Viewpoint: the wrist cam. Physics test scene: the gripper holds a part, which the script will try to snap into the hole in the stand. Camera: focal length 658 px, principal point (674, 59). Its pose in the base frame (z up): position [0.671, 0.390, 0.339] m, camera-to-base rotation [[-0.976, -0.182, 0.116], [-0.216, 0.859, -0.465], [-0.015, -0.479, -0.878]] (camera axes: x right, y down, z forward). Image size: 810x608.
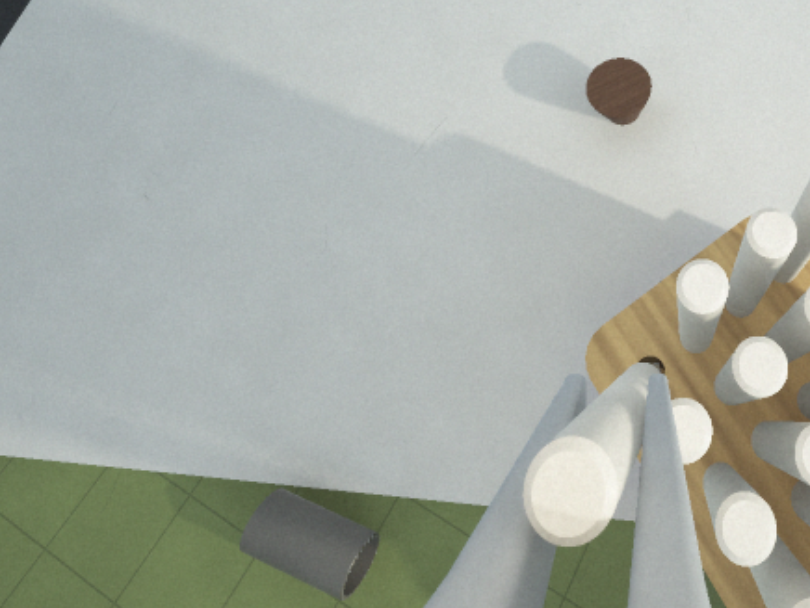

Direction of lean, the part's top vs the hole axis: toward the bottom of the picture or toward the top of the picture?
Down

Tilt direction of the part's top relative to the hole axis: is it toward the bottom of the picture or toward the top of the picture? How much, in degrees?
Down, 8.8 degrees

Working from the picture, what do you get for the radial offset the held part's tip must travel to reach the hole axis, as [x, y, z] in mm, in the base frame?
[1.5, 1.9, 0.0]

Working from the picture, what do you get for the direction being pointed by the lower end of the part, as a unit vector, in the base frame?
[0.00, -0.16, -0.99]

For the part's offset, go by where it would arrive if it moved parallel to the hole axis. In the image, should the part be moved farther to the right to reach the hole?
No

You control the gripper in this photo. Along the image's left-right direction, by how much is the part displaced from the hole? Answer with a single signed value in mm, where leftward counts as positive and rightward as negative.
-1.9 mm

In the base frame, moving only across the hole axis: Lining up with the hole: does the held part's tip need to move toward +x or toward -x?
+x

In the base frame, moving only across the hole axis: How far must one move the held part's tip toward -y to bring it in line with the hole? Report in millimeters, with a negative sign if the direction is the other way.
-1.9

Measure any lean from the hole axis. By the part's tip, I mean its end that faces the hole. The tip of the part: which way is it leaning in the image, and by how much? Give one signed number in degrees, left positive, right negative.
-1.6°

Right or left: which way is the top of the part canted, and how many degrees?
Left, 1.6 degrees

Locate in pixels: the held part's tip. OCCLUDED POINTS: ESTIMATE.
(657, 365)

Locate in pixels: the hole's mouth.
(650, 372)

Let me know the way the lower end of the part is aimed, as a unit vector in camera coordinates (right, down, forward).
[0.04, 0.34, 0.94]

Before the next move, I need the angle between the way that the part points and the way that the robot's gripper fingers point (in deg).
20.0 degrees

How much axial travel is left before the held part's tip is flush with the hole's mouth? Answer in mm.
Hard to tell from nearly end-on: roughly 0 to 10 mm. A look from the side would help.

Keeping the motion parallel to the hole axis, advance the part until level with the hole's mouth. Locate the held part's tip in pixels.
(657, 365)
